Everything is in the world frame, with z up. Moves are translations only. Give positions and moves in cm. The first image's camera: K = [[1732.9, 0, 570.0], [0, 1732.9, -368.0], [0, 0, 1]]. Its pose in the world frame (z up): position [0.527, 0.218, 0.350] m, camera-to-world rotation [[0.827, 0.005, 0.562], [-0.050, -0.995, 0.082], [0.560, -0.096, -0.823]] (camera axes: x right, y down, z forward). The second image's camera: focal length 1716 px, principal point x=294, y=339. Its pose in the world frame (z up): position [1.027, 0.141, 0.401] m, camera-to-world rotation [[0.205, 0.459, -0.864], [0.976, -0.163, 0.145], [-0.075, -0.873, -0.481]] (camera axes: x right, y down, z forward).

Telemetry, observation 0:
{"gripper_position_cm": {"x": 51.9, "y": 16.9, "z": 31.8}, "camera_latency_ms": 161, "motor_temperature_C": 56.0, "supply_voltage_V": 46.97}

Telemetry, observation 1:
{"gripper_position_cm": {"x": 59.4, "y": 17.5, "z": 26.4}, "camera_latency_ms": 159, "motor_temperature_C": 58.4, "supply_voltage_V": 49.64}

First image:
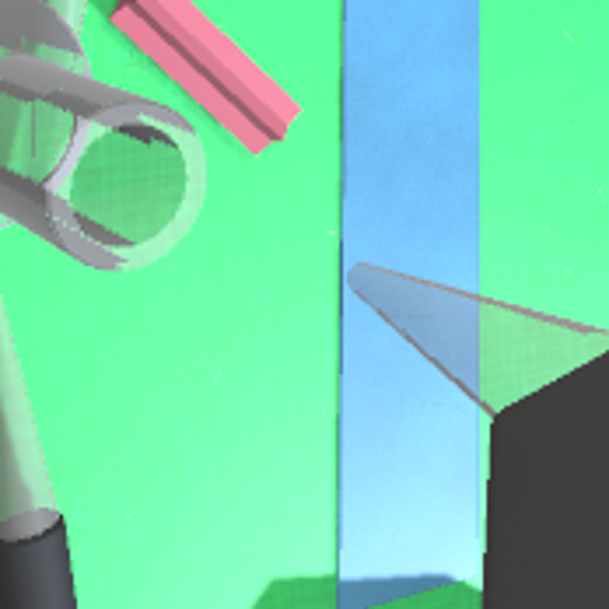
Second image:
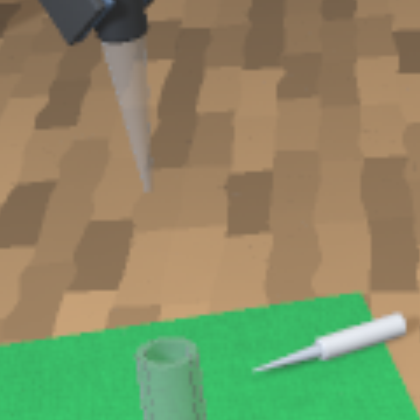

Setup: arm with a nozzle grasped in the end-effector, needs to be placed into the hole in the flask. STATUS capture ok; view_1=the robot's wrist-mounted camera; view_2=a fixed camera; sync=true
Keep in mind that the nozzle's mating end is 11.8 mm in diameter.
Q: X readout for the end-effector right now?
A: 59.4
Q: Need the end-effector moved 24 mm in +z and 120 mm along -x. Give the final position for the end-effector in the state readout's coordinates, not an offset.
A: {"x": 47.4, "y": 17.5, "z": 28.8}
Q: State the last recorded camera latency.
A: 159 ms
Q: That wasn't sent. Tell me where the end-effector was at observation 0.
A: {"x": 51.9, "y": 16.9, "z": 31.8}
